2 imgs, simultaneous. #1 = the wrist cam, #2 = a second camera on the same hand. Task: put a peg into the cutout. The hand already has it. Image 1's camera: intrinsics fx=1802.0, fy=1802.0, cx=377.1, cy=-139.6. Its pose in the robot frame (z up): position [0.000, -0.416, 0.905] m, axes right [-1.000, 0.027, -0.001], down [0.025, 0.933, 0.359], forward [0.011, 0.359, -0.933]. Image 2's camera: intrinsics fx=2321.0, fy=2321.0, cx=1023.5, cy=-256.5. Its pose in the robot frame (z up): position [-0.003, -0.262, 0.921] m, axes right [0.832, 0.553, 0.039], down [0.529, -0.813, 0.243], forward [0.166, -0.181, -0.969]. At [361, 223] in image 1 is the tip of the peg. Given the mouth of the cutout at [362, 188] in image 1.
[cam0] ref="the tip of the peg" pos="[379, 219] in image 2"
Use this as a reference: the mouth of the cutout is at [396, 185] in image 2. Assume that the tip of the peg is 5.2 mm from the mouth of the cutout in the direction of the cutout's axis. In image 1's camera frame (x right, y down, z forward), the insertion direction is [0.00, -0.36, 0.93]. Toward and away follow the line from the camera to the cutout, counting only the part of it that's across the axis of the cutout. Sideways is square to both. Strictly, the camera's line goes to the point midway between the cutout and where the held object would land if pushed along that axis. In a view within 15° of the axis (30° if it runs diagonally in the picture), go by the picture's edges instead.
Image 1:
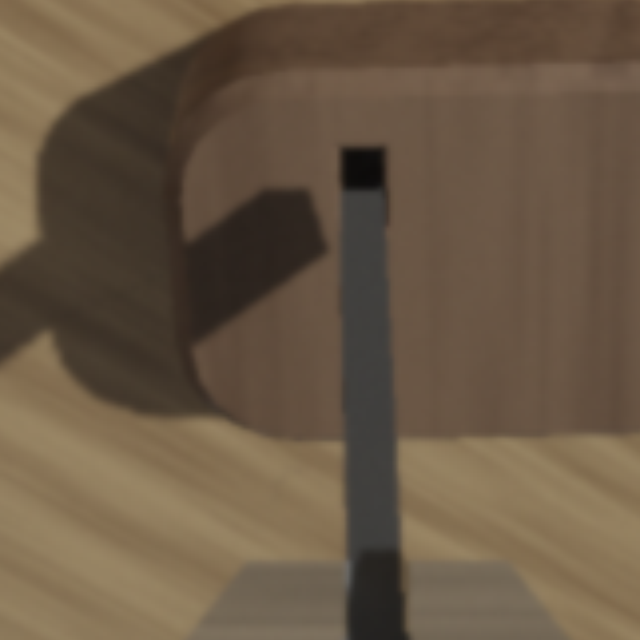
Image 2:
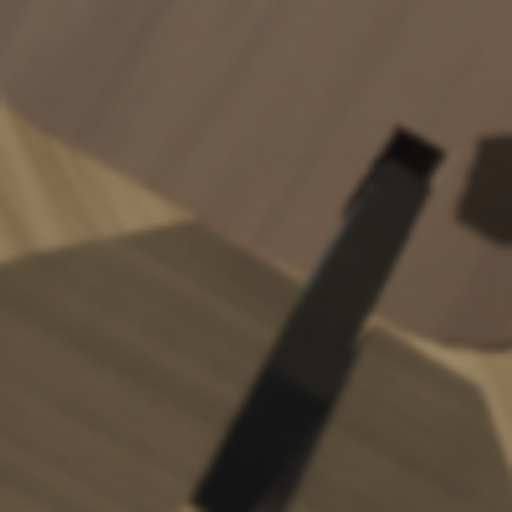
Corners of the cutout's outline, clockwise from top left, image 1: [337, 148], [384, 147], [386, 227], [340, 228]
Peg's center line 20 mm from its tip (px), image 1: [368, 430]
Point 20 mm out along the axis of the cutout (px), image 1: [359, 335]
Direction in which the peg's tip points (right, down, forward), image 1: [-0.03, -0.56, 0.83]
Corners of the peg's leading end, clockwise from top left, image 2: [387, 157], [434, 186], [370, 280], [323, 252]
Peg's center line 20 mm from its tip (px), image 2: [331, 304]
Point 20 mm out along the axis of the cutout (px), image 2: [320, 331]
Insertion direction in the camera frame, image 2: [-0.04, -0.24, 0.97]
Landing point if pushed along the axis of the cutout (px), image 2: [396, 184]
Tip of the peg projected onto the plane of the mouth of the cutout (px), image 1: [362, 189]

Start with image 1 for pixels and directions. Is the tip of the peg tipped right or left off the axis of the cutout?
Left

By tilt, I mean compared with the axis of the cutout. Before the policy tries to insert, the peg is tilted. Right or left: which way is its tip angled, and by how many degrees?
Left, 2.1 degrees

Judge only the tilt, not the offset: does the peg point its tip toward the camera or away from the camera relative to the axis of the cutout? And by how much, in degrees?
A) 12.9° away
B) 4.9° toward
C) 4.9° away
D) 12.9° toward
D

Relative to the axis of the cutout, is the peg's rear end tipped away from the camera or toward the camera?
Away
